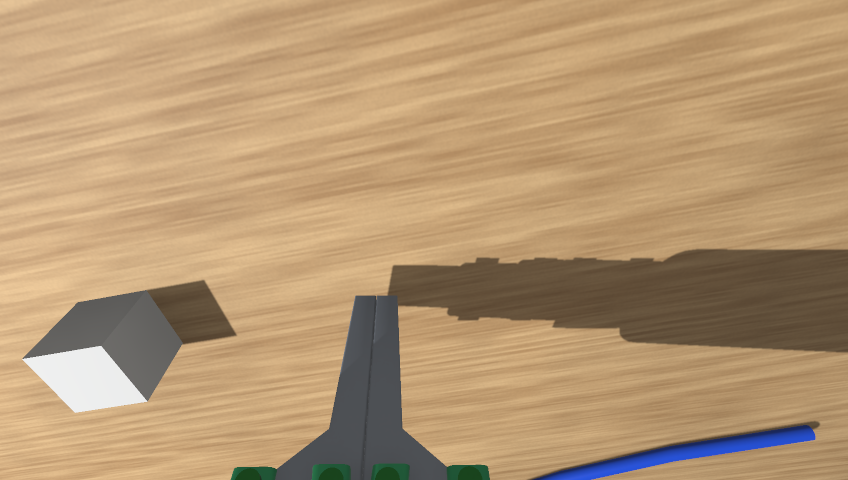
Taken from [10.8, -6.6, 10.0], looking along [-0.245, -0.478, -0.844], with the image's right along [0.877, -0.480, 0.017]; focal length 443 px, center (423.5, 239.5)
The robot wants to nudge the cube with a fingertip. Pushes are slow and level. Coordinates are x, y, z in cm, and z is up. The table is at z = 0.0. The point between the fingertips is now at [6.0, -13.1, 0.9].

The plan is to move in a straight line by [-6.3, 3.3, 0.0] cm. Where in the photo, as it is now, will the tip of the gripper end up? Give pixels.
[113, 319]

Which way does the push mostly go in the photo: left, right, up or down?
left

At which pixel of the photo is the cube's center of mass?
[111, 350]

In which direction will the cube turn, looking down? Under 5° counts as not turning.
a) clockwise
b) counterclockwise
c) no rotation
b

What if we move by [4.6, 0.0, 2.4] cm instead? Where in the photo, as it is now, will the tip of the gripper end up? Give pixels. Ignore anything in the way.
[565, 307]
